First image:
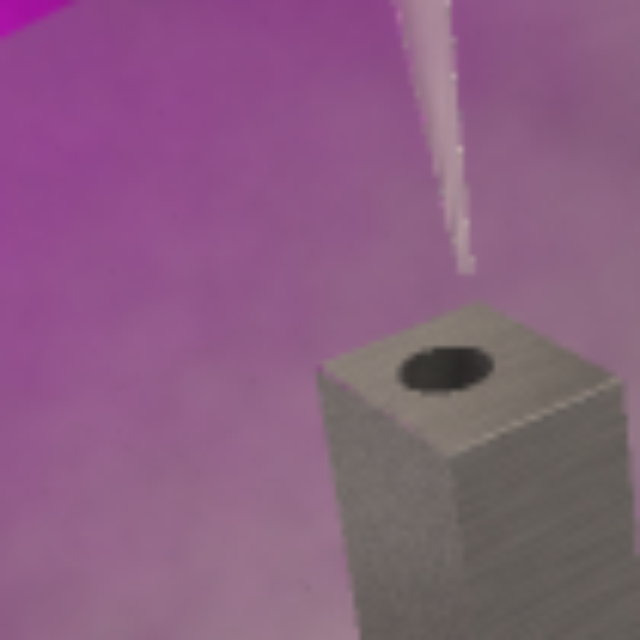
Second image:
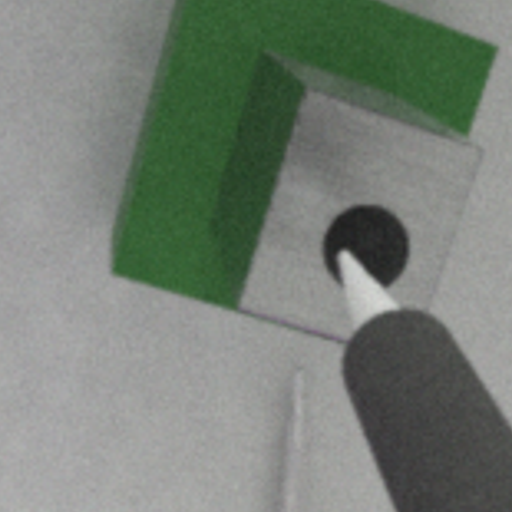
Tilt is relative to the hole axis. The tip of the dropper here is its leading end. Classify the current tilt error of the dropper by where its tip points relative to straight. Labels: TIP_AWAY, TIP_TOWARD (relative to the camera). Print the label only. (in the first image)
TIP_TOWARD
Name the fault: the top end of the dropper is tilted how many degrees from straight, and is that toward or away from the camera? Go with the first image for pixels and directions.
2.4 degrees away from the camera
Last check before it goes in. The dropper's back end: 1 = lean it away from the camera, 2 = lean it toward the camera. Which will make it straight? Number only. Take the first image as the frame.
2
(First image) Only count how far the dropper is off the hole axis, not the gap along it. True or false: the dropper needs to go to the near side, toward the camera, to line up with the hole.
True
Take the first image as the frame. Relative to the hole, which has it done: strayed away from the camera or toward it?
away
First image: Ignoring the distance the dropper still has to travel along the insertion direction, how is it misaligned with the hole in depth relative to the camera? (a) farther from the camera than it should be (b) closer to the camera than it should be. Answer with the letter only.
a
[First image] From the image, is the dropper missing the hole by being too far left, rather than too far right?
No
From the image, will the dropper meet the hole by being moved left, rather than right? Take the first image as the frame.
Yes
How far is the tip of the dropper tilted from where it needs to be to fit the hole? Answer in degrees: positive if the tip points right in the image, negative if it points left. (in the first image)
+2.0°
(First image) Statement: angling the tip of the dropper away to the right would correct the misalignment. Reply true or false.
false
